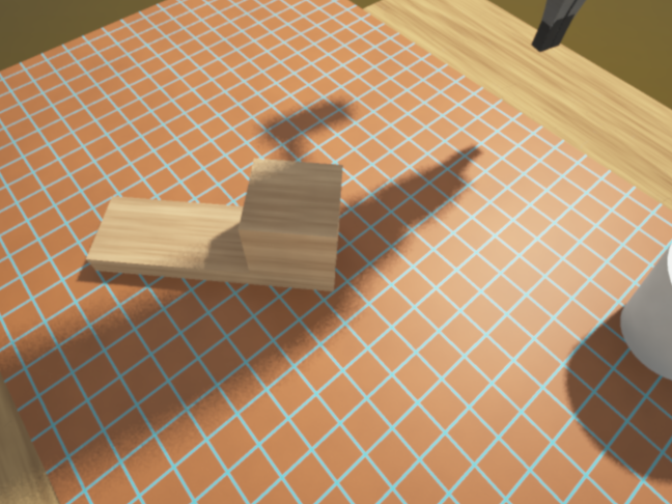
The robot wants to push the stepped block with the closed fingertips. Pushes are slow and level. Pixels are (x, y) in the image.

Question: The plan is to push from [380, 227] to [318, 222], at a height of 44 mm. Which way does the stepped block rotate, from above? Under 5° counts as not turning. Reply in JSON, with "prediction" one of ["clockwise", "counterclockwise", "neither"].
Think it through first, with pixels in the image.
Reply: In the image, it goes mostly left.
The center of mass is at [256, 231]. Projected to the push's height, it's at [253, 217].
The push's line passes through the center of mass.
Pushing left, through the center of mass, slides it with almost no turn.
Answer: {"prediction": "neither"}
